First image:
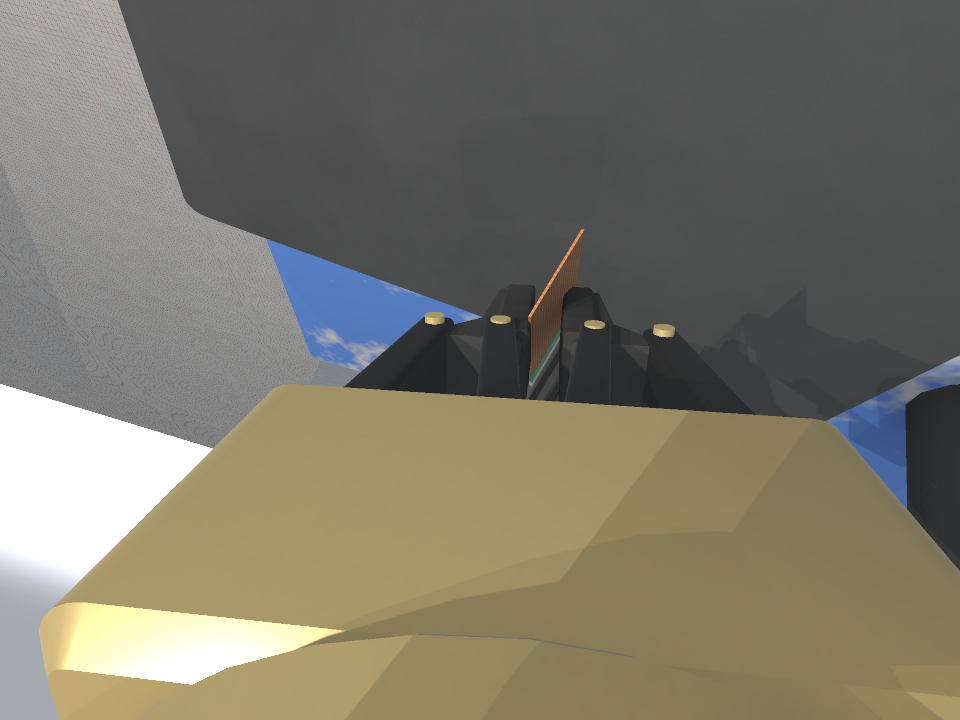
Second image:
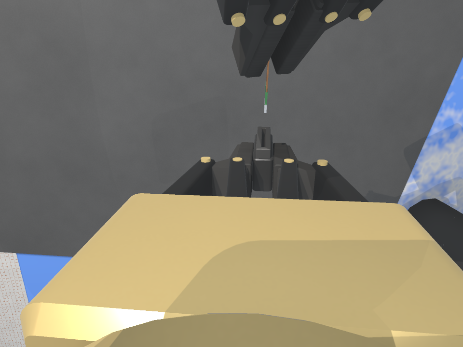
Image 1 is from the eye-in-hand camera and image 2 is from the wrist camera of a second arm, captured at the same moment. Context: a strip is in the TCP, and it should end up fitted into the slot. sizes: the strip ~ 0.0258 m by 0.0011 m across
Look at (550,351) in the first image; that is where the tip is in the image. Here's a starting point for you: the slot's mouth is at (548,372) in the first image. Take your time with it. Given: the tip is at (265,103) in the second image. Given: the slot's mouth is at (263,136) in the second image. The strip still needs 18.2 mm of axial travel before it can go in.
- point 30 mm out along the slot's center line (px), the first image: (551,334)
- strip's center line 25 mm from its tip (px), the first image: (553,320)
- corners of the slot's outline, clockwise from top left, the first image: (564,340), (569,343), (531,406), (526,403)
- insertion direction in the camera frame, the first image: [0.07, 0.40, 0.91]
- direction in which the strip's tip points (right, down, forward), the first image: [0.08, 0.33, 0.94]
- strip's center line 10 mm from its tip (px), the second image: (266,83)
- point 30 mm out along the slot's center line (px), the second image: (265,79)
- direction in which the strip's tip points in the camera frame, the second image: [0.00, 0.84, 0.55]
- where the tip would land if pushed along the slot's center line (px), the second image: (264,136)
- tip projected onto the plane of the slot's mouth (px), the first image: (549,373)
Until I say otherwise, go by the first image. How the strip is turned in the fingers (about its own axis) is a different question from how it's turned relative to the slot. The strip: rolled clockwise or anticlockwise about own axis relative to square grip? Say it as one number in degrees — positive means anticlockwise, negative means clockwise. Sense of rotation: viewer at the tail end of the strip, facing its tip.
-26
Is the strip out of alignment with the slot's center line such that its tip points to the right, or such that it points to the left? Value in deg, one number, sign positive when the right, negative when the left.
0
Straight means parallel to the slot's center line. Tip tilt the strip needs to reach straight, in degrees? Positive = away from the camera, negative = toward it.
-5°
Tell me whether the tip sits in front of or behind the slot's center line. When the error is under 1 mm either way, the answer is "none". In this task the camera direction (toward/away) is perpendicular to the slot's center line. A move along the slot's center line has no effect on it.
none
